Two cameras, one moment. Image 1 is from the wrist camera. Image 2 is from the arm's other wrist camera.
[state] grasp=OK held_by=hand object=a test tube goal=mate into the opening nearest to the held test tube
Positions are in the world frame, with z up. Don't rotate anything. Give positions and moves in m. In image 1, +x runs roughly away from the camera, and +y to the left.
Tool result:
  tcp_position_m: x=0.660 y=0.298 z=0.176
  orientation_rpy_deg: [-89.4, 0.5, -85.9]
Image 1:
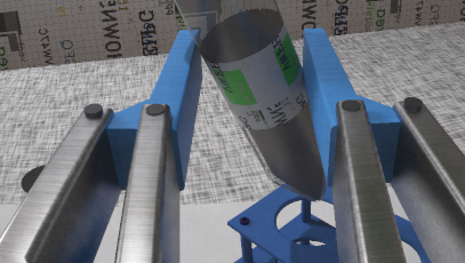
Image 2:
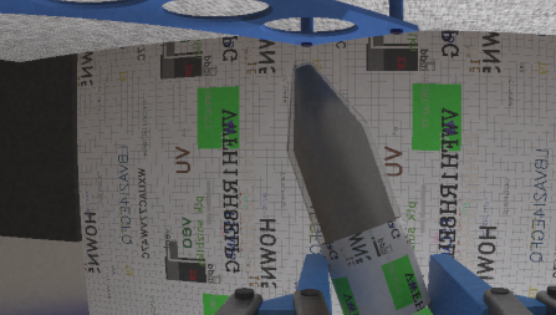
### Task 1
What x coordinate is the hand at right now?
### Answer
0.660

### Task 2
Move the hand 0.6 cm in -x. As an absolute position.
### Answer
x=0.654 y=0.298 z=0.176

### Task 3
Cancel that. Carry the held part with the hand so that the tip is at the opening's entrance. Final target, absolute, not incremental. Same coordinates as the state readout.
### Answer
x=0.658 y=0.300 z=0.163

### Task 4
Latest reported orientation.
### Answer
[-89.4, 0.5, -85.9]
